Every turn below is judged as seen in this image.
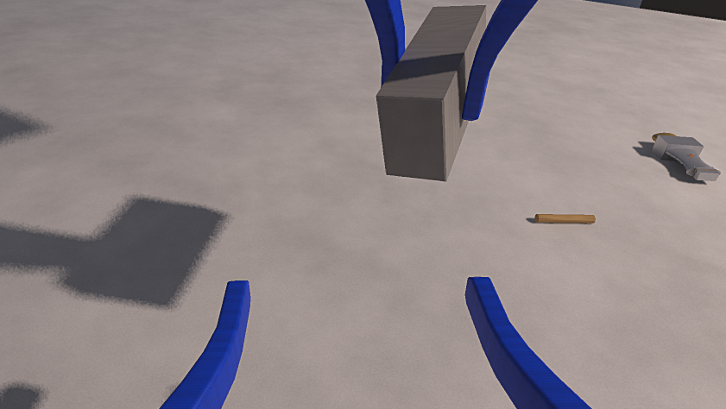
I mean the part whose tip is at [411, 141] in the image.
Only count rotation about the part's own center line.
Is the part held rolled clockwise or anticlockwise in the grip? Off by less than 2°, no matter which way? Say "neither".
Anticlockwise

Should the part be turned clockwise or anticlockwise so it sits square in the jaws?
Clockwise
